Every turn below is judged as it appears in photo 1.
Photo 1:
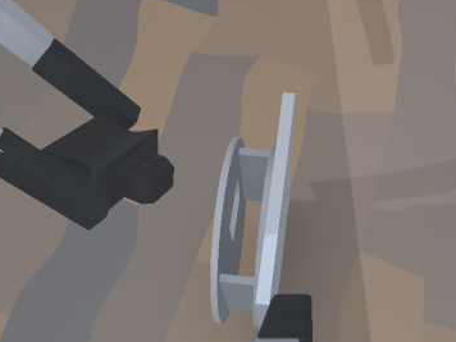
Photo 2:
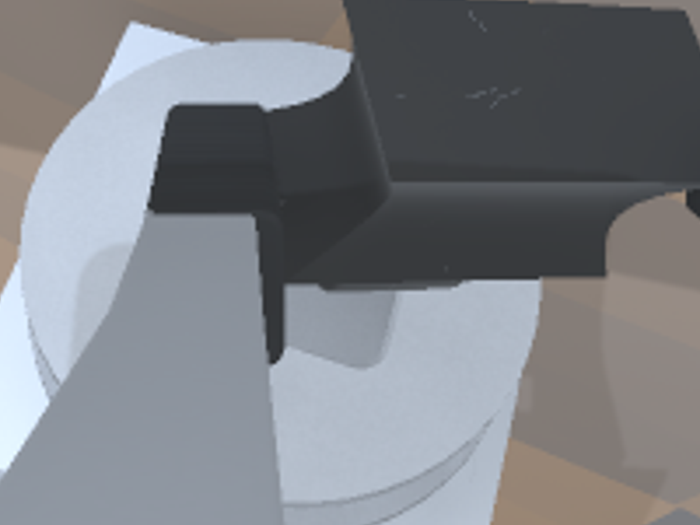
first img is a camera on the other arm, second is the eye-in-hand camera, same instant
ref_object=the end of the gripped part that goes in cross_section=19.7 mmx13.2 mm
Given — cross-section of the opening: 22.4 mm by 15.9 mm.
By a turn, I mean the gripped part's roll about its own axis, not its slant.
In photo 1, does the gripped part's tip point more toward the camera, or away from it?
toward
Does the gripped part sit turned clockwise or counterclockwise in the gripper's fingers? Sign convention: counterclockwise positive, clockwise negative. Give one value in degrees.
-10
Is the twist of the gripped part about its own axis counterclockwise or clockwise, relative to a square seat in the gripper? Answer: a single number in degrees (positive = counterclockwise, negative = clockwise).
-10
